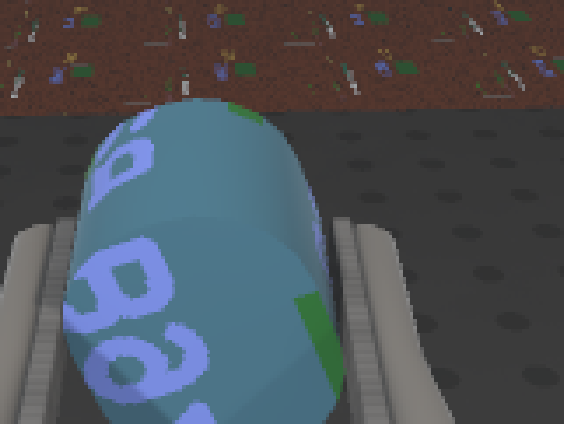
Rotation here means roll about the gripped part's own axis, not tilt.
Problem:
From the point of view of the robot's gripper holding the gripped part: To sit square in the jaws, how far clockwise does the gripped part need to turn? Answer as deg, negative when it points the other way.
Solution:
21
